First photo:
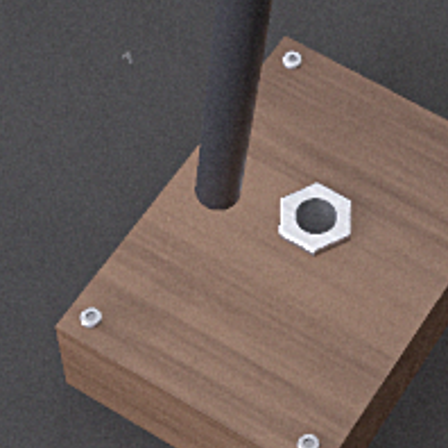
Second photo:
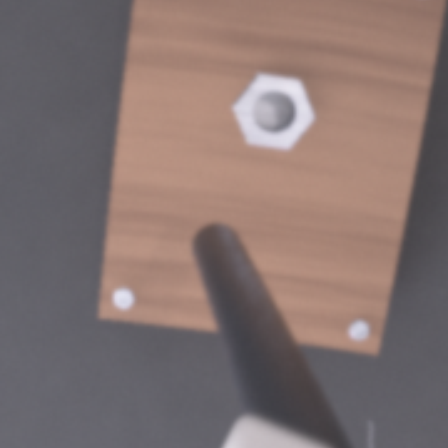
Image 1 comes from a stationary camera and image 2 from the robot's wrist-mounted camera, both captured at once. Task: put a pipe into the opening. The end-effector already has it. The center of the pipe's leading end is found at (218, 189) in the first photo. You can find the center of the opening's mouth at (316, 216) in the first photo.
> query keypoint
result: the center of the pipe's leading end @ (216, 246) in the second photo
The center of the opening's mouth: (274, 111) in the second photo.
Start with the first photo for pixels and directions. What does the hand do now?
Swing the pipe's back end 5° left and 5° farther from the camera, pivoting on its tip. Shift the pipe 20 mm right and 16 mm farther from the camera. Then slide it straight in.
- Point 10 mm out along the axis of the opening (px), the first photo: (317, 191)
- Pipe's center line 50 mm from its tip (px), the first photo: (236, 57)
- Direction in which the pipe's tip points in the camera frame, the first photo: [-0.12, 0.43, 0.90]
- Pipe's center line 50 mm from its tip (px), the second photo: (255, 337)
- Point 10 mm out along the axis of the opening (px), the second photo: (277, 114)
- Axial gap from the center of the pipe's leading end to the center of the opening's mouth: 36 mm
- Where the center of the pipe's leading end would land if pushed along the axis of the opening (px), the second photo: (217, 215)
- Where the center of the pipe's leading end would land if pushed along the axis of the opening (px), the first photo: (220, 279)
